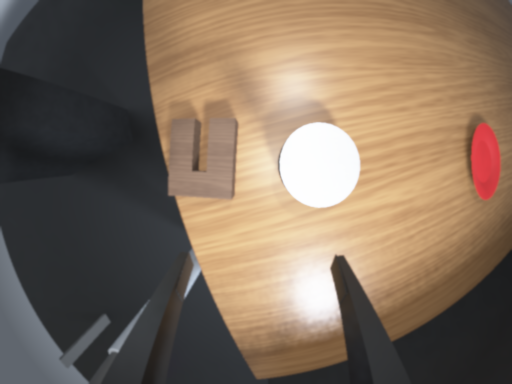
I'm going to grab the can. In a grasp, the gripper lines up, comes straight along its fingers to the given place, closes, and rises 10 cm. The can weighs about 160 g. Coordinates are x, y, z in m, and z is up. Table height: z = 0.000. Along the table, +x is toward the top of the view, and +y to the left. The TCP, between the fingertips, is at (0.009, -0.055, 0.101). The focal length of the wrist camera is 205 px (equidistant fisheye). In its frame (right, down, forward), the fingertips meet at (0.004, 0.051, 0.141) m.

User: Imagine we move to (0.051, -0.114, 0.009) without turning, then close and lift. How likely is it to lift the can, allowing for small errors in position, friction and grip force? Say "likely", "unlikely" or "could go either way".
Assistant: could go either way

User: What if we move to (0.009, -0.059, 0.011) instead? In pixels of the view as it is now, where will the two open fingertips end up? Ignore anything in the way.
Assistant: (220, 225) and (311, 226)

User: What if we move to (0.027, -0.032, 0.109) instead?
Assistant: (157, 236) and (307, 243)

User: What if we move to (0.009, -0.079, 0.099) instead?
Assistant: (223, 259) and (359, 257)

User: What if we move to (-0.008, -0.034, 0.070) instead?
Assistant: (183, 258) and (297, 263)
